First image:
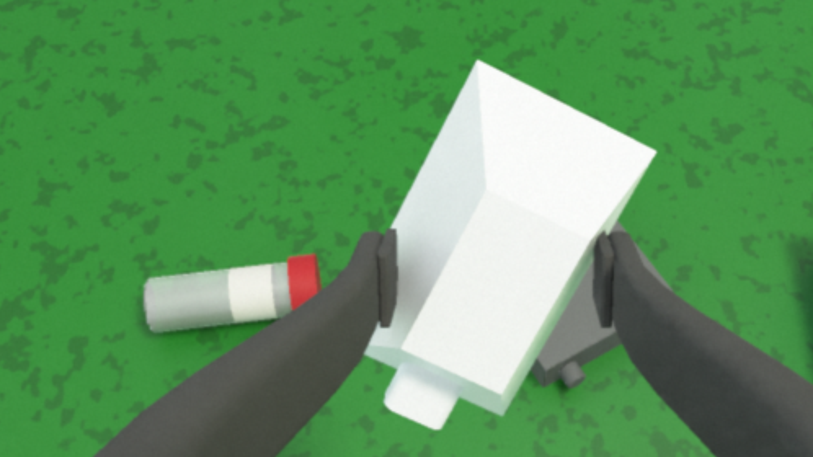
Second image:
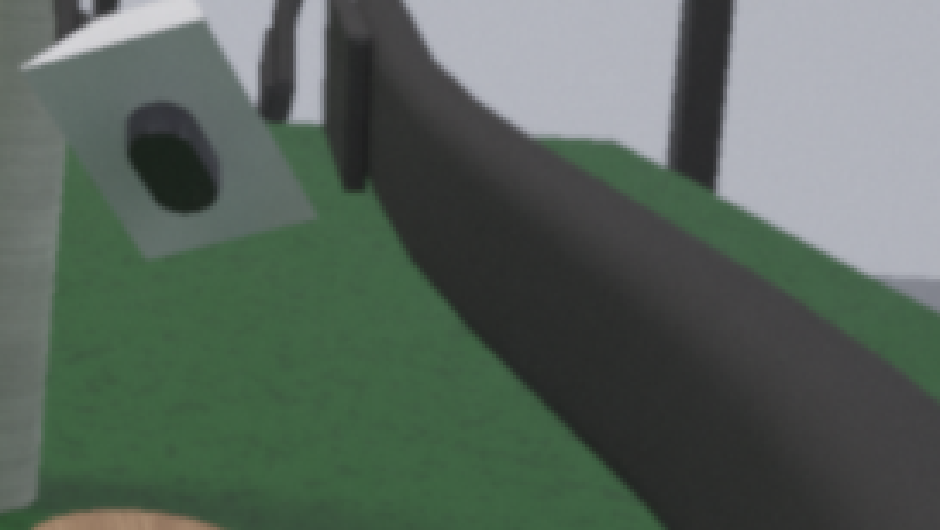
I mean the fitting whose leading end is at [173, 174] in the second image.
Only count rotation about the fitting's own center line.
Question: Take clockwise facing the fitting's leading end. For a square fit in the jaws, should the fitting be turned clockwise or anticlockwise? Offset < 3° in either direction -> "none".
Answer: clockwise
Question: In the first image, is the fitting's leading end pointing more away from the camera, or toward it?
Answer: away
